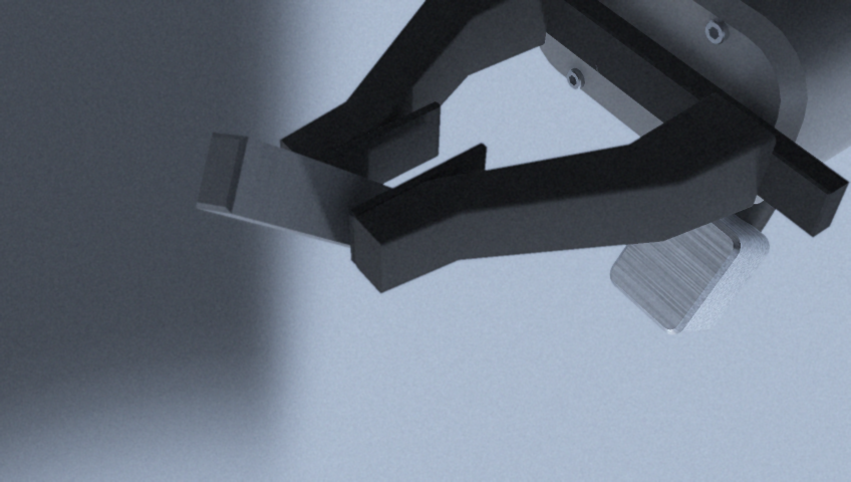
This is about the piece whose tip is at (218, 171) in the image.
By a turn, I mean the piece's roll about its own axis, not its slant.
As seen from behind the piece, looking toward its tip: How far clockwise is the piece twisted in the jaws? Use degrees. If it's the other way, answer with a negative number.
30

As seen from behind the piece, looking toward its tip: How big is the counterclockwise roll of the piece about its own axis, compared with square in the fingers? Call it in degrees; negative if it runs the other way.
-30

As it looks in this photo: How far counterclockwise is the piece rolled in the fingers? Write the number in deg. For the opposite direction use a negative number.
30
